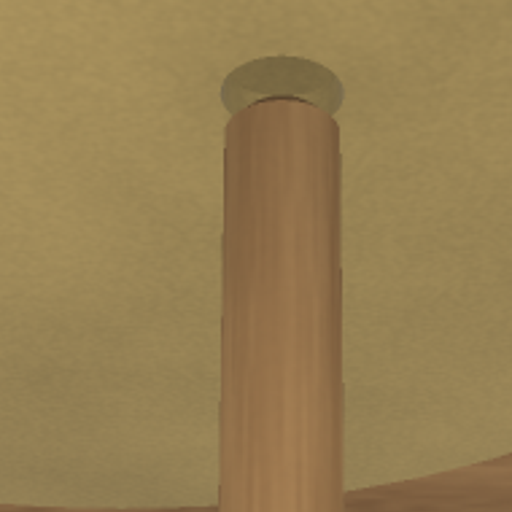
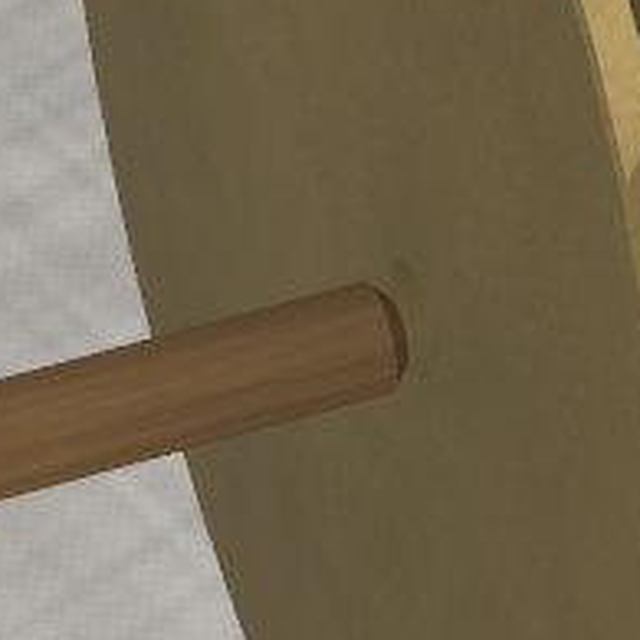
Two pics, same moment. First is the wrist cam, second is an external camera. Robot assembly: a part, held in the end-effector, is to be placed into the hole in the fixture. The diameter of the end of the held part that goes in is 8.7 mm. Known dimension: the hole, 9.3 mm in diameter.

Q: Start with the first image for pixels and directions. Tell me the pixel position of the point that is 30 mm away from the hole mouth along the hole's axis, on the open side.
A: [280, 457]
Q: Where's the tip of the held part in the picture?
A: [282, 118]
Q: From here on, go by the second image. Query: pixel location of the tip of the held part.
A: [394, 332]
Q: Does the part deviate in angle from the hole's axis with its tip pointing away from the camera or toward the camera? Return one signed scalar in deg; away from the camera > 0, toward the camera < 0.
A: -1
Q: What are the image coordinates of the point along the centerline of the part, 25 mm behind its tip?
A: [79, 418]
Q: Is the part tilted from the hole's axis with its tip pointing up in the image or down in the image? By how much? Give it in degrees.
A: up, 1 degree
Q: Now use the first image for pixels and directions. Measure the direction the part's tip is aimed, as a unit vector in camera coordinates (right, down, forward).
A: [0.00, -0.94, 0.35]
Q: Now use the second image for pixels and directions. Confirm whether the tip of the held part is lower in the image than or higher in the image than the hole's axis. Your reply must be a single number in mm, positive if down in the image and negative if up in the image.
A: 1
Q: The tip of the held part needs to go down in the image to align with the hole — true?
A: no
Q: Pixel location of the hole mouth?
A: [412, 319]
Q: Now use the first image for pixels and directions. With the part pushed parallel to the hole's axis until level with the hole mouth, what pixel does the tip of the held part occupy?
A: [282, 102]
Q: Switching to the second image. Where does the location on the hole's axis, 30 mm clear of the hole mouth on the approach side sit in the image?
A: [33, 416]
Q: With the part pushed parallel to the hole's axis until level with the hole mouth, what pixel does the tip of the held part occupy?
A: [412, 328]
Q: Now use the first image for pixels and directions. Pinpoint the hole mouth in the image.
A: [281, 94]
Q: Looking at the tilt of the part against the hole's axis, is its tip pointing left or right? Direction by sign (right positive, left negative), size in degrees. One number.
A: 0
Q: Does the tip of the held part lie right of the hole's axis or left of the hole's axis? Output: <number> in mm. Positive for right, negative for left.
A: 0
